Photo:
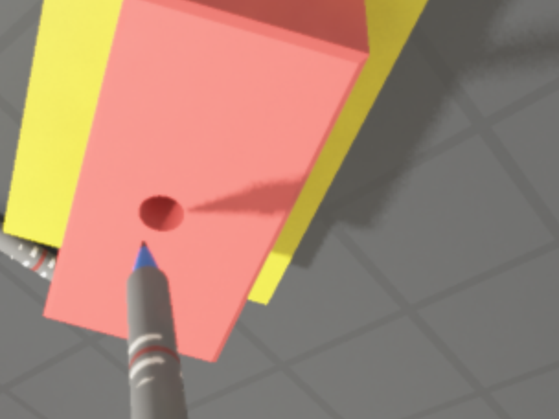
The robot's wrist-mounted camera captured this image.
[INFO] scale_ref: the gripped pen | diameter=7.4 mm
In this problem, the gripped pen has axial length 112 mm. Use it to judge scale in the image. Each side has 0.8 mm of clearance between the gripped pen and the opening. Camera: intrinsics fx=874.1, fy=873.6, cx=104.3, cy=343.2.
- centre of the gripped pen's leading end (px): (143, 242)
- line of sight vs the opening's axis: 39°
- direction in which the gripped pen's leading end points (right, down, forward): [0.00, -0.51, 0.86]
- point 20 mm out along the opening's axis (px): (148, 283)
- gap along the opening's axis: 11.4 mm
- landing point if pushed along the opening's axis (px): (150, 204)
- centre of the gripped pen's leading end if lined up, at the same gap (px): (154, 251)
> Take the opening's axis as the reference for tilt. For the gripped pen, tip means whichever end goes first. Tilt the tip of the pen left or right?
Right
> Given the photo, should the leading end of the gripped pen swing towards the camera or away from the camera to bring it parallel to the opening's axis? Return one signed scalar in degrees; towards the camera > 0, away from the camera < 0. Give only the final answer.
18
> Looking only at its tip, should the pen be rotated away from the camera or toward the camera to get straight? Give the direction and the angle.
Toward the camera, 18°
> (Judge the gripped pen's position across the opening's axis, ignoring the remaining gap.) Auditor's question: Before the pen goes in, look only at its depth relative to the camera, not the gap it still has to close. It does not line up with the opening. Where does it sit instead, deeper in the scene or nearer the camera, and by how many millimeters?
Nearer the camera, 1.9 mm
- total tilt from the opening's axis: 19°
